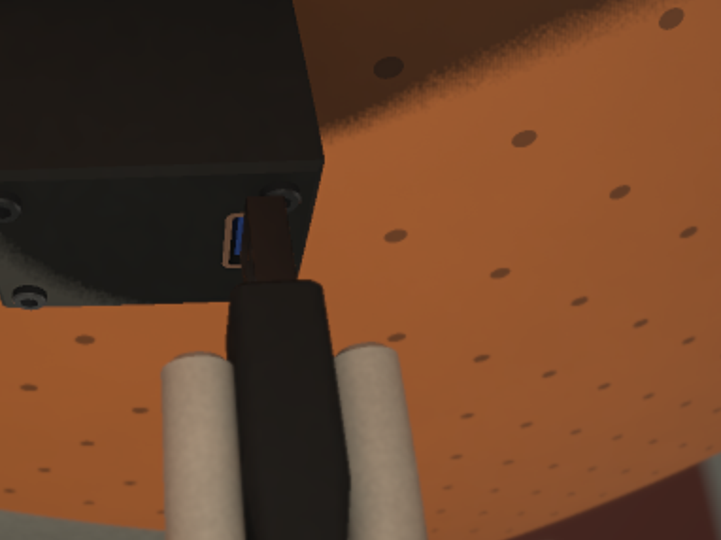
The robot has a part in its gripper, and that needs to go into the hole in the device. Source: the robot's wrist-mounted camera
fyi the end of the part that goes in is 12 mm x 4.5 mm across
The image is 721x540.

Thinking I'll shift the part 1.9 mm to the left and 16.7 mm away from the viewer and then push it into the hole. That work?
No. Swing the part's back end 2.3° away from the viewer, pivoting on its tip. Then make that move, and slide it straight in.
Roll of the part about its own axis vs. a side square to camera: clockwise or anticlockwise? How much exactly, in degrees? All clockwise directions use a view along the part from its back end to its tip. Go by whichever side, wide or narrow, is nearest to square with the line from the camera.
8.6° clockwise
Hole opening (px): (248, 241)
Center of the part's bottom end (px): (261, 225)
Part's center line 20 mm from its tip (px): (278, 377)
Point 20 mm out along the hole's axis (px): (260, 370)
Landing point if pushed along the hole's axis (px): (254, 168)
